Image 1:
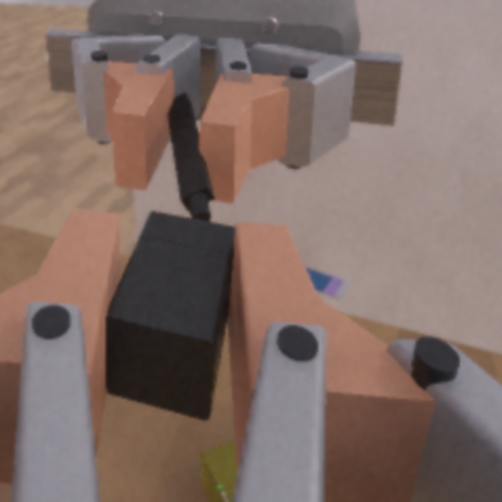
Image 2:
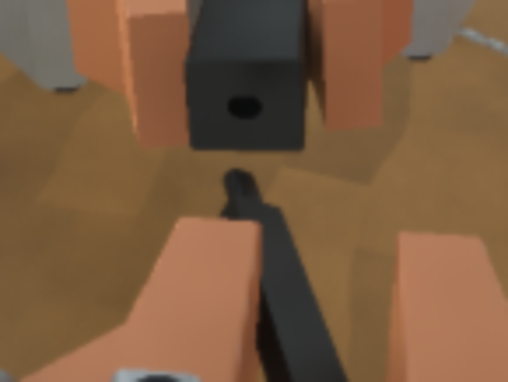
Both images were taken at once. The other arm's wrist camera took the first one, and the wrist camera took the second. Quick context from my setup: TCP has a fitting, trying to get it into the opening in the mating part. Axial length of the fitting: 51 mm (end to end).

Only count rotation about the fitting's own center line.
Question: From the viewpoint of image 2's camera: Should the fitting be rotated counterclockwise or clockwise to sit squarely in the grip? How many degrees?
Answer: counterclockwise, 27.4°

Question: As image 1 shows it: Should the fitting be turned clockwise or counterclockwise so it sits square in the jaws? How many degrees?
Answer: clockwise, 27.4°

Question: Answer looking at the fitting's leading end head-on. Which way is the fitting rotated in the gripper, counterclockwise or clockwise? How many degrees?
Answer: counterclockwise, 27.4°

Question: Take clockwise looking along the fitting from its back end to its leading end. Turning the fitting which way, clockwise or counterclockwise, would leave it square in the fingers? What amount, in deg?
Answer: counterclockwise, 27.4°
